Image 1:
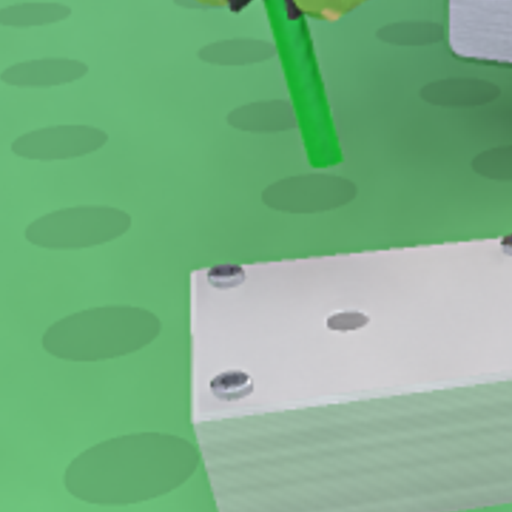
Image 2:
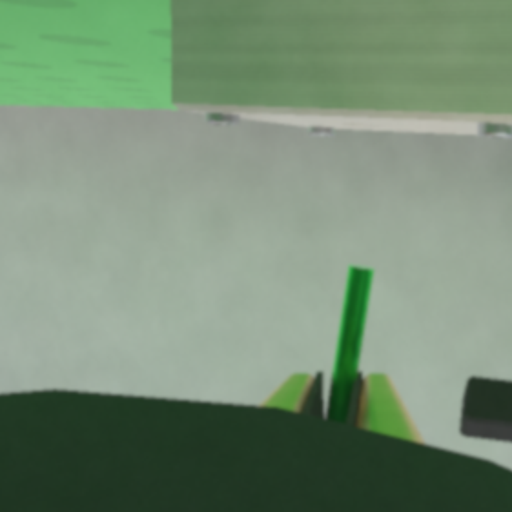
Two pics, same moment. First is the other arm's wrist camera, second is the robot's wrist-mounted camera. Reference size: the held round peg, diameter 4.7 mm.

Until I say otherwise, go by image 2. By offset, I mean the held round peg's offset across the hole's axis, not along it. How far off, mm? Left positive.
-1 mm

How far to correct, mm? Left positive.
1 mm

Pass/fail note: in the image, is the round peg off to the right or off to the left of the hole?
Off to the right

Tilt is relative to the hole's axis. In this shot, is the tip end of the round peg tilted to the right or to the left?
It's tilted to the right.

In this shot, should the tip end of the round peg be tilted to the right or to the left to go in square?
It should be tilted to the left.

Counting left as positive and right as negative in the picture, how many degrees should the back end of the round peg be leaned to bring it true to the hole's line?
-6°

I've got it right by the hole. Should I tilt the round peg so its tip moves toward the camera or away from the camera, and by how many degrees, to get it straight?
Tip toward the camera, 3°

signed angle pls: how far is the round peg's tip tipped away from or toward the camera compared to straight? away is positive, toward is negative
+3°

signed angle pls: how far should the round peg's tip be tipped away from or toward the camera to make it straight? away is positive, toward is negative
-3°
